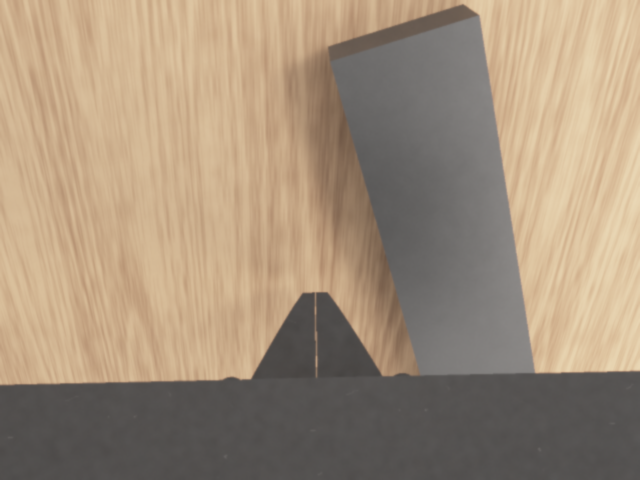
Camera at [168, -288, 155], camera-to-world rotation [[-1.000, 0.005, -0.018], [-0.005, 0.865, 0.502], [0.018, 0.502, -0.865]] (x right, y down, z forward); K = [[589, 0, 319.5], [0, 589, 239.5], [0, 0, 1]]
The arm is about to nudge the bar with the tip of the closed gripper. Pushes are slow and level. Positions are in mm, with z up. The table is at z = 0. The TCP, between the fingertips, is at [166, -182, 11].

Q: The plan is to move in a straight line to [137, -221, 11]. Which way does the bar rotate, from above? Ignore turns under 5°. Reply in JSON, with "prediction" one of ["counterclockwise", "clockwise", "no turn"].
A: {"prediction": "clockwise"}

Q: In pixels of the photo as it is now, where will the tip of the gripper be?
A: [422, 186]
